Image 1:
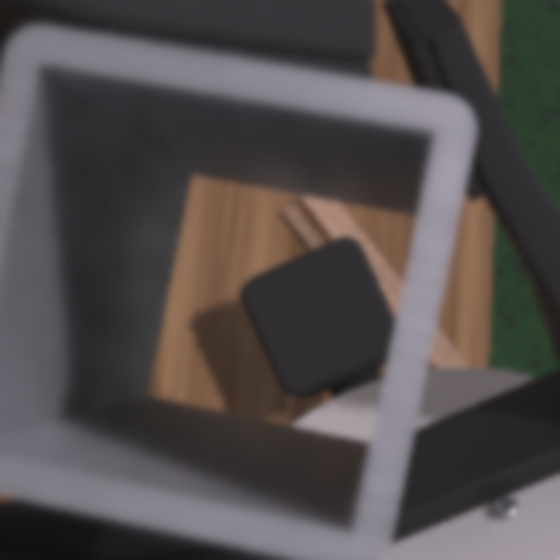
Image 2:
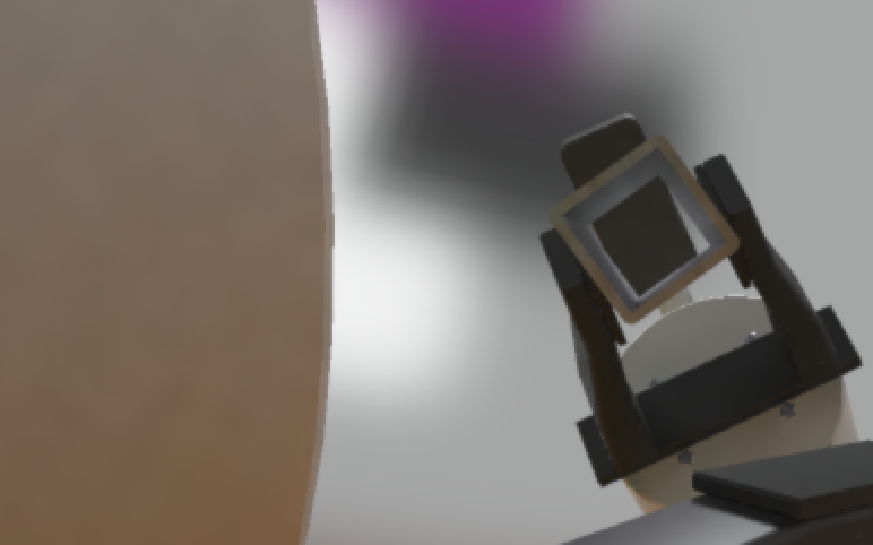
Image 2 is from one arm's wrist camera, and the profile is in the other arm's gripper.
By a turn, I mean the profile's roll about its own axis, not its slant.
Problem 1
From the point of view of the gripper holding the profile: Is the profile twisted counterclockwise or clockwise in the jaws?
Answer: Clockwise
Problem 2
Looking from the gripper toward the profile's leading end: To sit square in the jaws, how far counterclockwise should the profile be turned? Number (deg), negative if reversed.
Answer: +11
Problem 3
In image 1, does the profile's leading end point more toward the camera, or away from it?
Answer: Away
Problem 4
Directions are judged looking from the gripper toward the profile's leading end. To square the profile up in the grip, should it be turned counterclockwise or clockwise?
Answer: Counterclockwise
